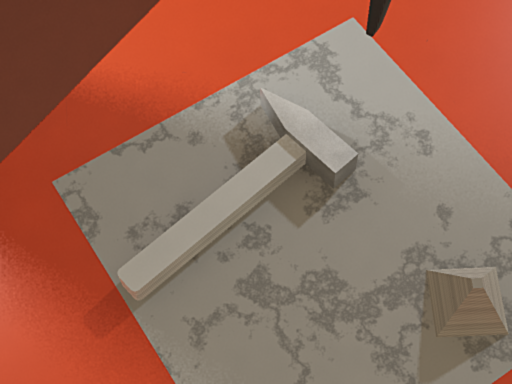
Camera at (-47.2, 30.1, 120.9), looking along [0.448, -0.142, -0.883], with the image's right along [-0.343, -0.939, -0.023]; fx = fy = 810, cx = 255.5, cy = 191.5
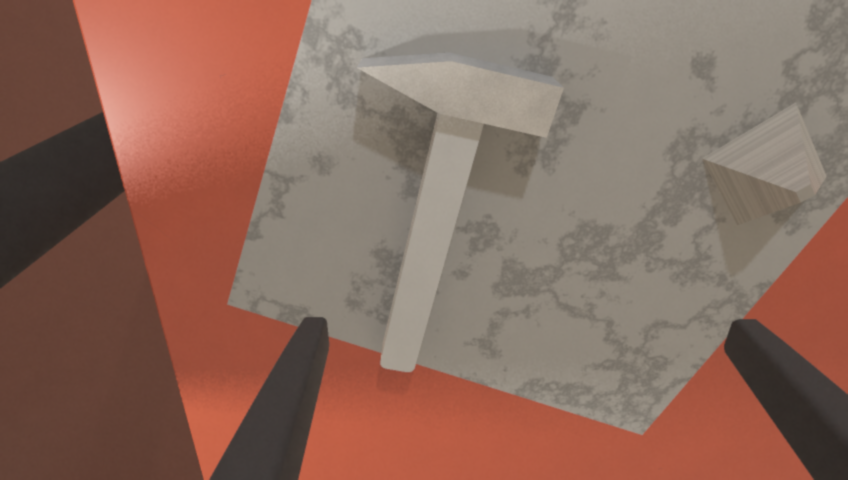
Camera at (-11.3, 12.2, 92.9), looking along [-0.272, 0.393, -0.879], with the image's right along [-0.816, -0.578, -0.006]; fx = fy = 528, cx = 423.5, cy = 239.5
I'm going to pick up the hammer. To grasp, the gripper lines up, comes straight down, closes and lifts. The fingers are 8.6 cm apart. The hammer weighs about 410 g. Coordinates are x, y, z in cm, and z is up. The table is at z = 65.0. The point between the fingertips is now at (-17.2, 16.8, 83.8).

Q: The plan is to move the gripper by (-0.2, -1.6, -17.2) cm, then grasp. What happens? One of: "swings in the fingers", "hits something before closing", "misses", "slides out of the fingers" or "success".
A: hits something before closing

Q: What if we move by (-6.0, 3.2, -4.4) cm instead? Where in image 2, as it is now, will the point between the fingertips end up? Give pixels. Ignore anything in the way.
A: (579, 393)

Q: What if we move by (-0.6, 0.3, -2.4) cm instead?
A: (523, 291)

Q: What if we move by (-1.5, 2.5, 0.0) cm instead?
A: (507, 428)

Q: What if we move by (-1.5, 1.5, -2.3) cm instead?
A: (520, 340)

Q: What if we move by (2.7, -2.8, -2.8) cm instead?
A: (497, 119)

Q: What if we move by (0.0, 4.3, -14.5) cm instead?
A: (421, 202)
